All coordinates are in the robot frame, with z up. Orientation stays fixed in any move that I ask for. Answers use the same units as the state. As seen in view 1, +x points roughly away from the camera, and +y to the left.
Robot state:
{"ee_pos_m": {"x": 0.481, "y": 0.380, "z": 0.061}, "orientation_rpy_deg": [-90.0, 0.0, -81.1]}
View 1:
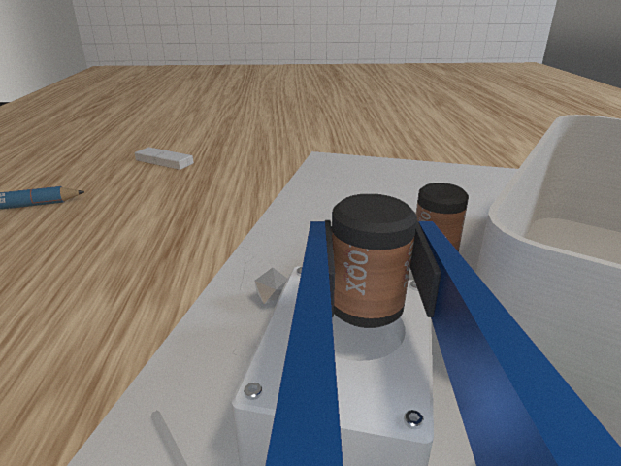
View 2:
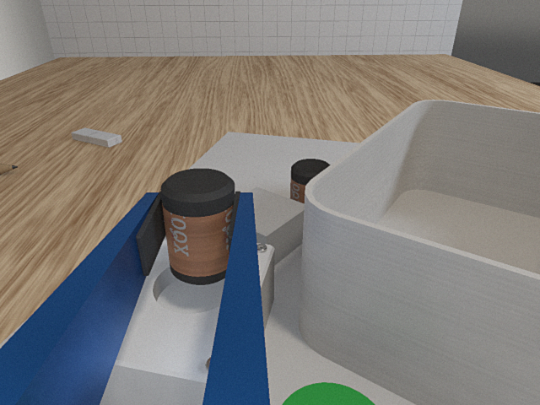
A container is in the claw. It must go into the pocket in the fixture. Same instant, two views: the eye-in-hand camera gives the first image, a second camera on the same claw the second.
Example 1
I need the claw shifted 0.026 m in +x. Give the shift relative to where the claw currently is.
{"x": 0.026, "y": 0.000, "z": 0.000}
